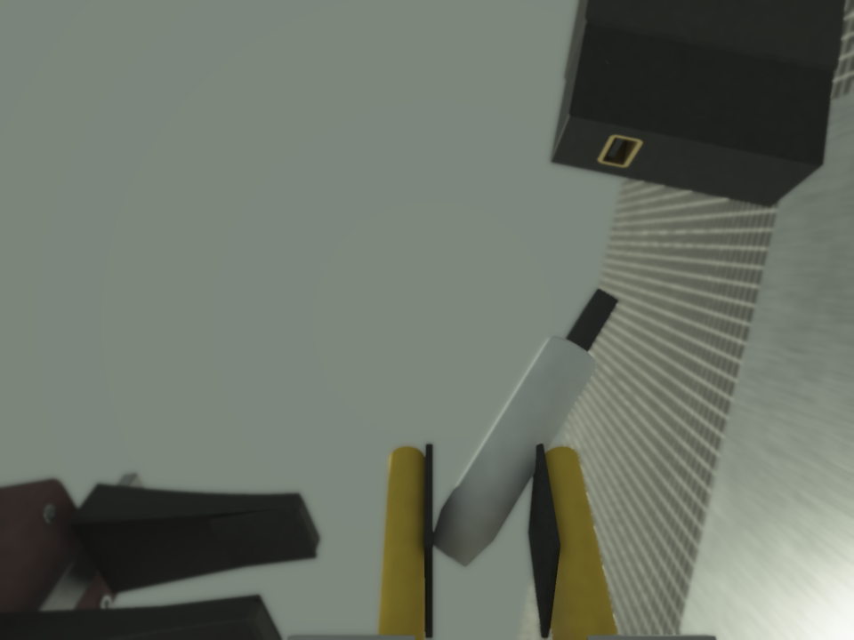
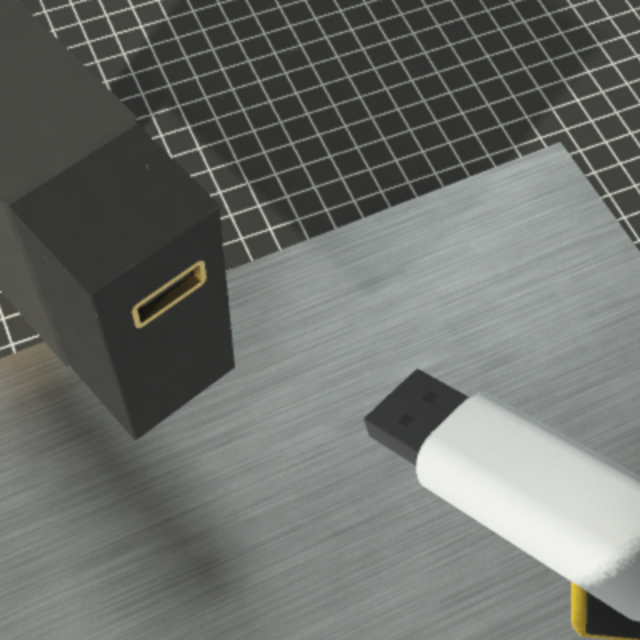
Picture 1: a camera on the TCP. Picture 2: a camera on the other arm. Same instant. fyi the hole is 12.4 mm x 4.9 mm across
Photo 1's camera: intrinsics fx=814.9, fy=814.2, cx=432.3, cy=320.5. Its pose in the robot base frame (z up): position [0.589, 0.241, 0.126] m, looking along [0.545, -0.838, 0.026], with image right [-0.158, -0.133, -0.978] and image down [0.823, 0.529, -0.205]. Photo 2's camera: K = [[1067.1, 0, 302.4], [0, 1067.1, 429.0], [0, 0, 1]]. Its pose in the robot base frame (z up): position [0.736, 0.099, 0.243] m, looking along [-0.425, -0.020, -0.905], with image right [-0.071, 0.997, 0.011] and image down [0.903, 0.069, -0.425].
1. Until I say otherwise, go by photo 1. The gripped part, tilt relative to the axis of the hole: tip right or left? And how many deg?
right, 20°
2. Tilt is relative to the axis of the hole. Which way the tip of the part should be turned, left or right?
It should be turned to the left.
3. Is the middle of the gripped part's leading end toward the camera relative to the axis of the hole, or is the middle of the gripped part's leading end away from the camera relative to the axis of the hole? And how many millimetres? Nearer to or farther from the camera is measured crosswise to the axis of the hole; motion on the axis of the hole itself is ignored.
toward, 13 mm
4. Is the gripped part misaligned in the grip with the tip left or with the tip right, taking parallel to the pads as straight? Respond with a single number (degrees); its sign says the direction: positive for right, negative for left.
33
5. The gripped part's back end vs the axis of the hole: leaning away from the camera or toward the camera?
toward
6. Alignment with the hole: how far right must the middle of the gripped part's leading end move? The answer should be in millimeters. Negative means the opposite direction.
-2
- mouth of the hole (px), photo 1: (619, 151)
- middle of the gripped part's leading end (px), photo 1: (601, 303)
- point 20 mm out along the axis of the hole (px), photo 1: (604, 240)
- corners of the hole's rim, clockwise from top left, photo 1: (614, 136), (638, 141), (623, 165), (601, 160)
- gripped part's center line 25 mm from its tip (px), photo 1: (532, 415)
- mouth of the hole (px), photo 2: (169, 294)
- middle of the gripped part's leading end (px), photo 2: (392, 401)
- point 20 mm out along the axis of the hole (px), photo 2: (250, 379)
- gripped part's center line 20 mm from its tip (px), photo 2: (496, 463)
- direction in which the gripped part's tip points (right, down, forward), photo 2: [-0.67, -0.44, 0.59]
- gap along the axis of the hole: 37 mm
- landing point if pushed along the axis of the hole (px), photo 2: (235, 245)
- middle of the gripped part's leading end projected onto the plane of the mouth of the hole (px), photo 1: (632, 122)
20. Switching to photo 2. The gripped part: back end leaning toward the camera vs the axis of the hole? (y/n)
yes
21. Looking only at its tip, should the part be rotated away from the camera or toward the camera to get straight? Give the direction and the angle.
Toward the camera, 18°
